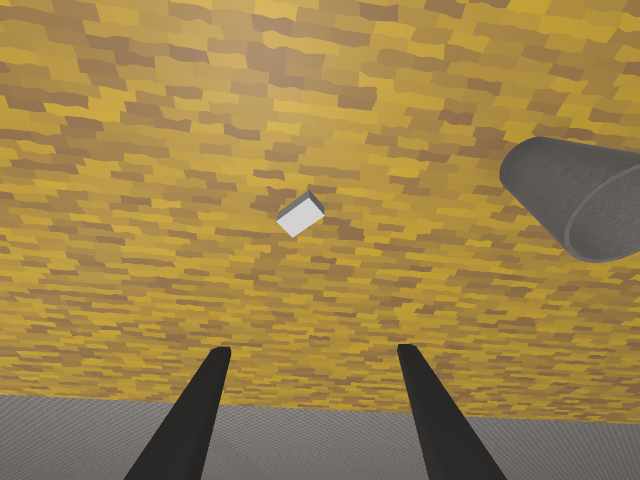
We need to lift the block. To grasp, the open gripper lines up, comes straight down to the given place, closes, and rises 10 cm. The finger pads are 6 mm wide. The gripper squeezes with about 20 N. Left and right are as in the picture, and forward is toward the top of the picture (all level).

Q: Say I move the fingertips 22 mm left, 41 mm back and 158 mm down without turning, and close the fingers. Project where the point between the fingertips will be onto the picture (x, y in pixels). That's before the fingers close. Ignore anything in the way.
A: [292, 234]

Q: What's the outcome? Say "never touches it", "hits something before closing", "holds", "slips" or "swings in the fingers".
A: slips

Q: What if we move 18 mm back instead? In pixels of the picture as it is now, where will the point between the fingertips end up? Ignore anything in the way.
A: [314, 372]

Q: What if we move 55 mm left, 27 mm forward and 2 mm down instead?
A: [168, 301]

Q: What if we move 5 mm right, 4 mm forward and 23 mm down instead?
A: [323, 302]

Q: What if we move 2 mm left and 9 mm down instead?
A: [310, 332]

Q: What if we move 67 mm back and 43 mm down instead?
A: [315, 354]

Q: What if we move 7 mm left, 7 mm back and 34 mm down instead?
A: [302, 302]

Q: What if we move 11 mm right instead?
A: [339, 348]
